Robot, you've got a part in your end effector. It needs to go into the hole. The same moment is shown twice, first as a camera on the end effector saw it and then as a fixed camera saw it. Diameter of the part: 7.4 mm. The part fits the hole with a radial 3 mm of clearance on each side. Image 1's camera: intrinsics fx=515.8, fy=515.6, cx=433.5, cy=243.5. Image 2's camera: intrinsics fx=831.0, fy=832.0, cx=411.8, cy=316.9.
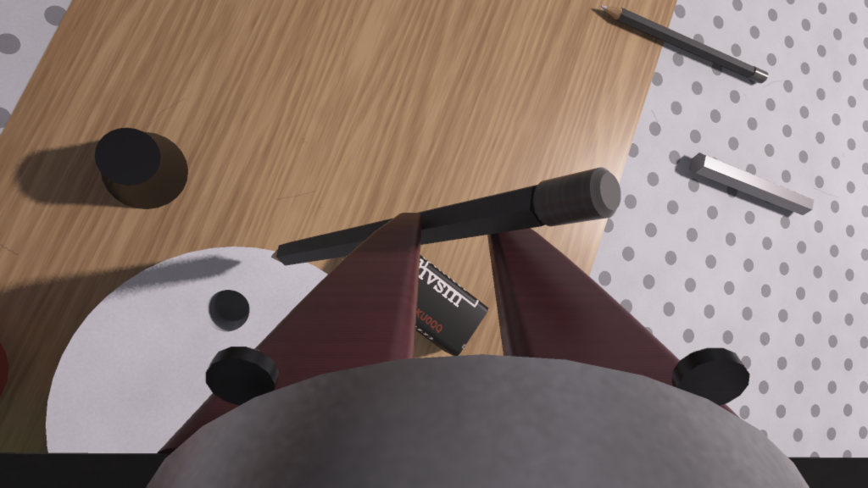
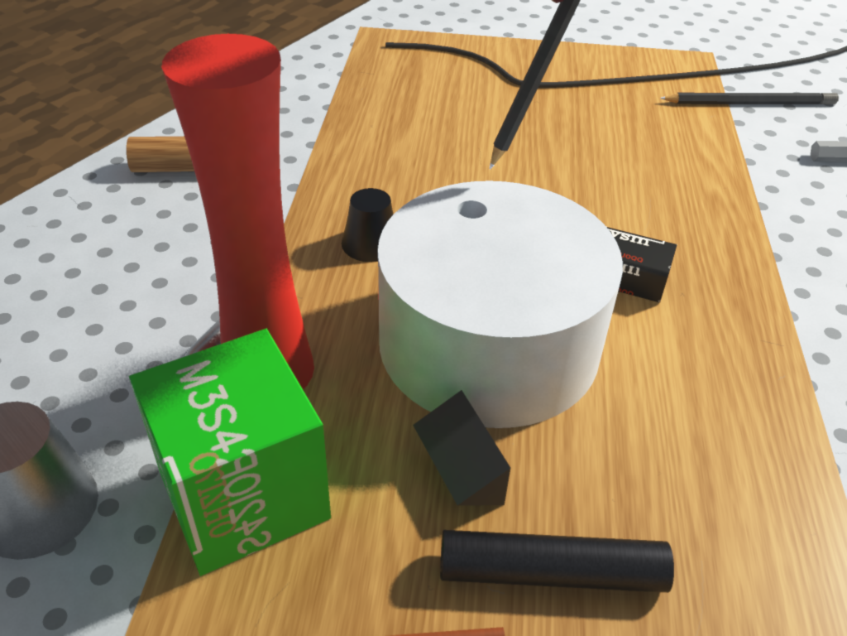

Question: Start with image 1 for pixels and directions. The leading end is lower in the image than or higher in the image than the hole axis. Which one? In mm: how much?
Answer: higher, 17.3 mm
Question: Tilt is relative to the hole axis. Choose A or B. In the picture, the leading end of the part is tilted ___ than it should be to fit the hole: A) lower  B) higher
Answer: A
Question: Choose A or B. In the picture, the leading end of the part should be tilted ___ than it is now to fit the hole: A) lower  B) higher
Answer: B
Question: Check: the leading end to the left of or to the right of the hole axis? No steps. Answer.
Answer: right
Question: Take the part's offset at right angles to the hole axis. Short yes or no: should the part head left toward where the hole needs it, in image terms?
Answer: Yes
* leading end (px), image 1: [272, 256]
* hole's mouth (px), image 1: [227, 310]
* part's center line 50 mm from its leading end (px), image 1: [355, 240]
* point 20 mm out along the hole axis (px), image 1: [222, 316]
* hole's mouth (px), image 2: [472, 209]
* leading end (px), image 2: [490, 168]
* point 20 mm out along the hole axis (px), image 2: [475, 171]
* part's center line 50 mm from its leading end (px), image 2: [538, 67]
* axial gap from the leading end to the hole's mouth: 8.2 mm
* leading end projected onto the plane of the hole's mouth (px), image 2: [488, 183]
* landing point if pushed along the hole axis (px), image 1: [271, 257]
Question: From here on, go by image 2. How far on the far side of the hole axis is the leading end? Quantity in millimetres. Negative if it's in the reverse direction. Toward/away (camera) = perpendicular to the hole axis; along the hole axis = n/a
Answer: +20.9
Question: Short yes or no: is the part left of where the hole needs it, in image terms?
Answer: No
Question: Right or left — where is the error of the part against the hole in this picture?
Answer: Right
